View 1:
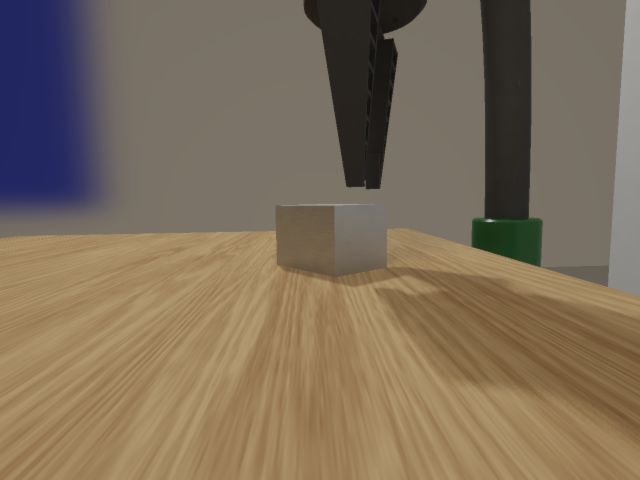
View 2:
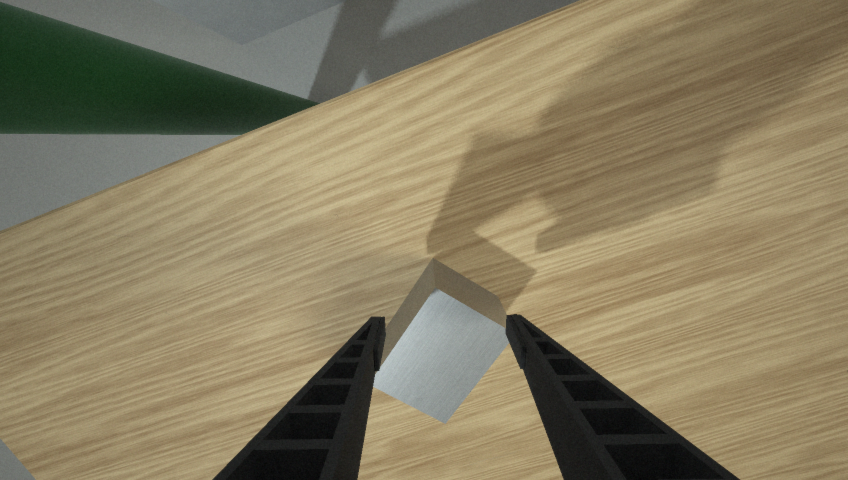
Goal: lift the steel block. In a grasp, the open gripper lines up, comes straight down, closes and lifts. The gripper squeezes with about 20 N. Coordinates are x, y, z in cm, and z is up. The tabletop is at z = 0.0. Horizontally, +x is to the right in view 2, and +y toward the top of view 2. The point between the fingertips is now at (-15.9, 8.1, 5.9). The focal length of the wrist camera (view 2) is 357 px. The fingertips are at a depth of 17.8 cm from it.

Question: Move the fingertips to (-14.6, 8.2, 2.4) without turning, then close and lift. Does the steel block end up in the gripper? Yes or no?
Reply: No
